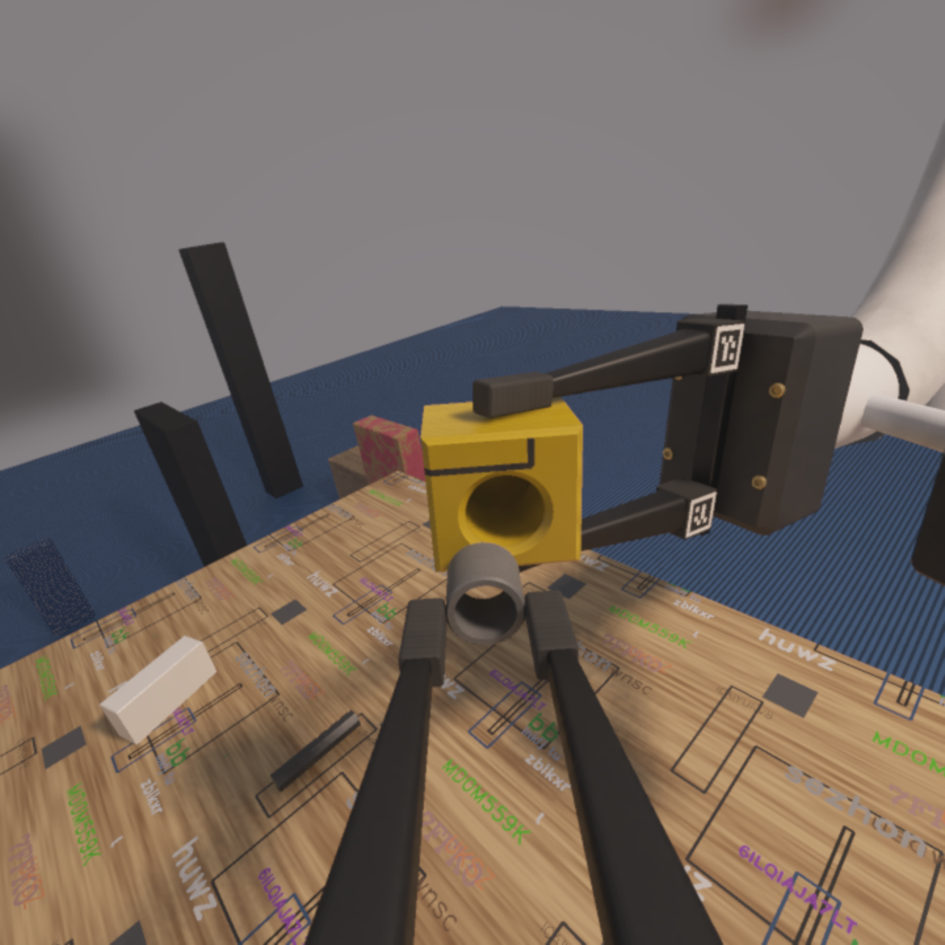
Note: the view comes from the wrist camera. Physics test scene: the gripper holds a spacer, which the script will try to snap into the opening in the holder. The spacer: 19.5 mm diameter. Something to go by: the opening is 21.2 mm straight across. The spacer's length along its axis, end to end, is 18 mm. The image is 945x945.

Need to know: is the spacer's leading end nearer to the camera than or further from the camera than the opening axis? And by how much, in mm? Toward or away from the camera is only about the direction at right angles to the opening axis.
15.6 mm further
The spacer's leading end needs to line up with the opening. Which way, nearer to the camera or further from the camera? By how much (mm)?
15.6 mm nearer
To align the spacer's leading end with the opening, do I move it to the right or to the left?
Right
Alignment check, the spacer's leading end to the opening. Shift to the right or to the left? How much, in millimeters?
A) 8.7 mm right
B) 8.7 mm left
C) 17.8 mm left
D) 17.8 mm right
A
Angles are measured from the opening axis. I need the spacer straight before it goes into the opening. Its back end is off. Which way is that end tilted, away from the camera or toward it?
Toward the camera.
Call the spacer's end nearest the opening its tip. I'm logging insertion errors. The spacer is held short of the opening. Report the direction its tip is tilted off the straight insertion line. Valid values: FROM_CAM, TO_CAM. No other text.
FROM_CAM
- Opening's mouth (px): [505, 515]
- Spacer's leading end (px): [483, 574]
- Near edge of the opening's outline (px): [500, 478]
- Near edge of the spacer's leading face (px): [477, 542]
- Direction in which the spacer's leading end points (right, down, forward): [-0.02, -0.34, 0.94]
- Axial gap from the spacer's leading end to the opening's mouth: 2.1 mm
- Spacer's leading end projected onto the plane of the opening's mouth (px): [482, 570]
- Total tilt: 3°
